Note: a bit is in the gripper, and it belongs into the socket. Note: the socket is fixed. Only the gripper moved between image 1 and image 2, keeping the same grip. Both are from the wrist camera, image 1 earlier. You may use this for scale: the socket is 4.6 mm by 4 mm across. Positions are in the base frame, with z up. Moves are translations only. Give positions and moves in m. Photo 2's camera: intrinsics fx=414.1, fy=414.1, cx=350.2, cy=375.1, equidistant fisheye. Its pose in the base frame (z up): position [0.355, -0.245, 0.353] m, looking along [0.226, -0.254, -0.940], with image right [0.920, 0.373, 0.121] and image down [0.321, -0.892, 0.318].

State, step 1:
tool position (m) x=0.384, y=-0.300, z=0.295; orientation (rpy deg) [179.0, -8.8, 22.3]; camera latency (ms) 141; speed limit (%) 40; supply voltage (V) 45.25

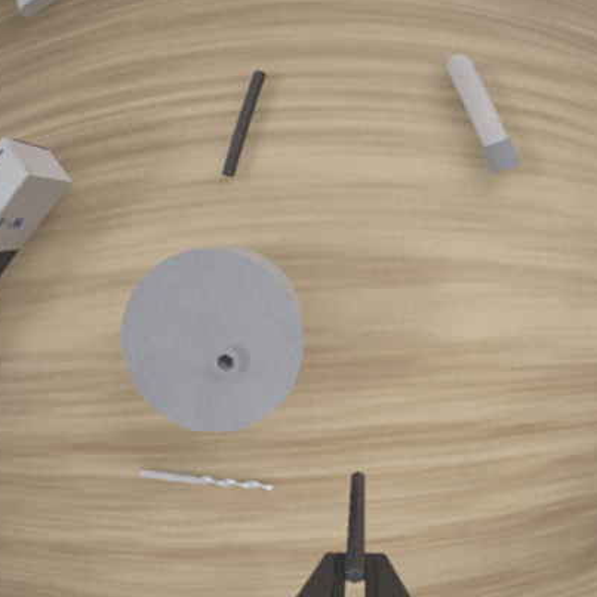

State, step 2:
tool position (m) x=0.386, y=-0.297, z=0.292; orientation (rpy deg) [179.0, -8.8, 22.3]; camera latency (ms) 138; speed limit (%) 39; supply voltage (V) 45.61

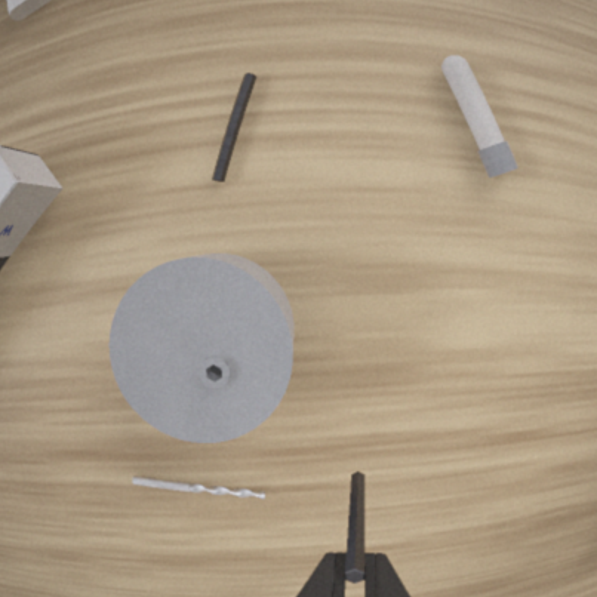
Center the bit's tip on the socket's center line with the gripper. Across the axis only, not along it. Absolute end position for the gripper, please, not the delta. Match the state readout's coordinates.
x=0.344, y=-0.286, z=0.292
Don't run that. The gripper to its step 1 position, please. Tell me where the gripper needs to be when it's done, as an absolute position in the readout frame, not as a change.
x=0.384, y=-0.300, z=0.295
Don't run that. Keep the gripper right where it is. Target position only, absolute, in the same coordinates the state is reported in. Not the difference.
x=0.386, y=-0.297, z=0.292
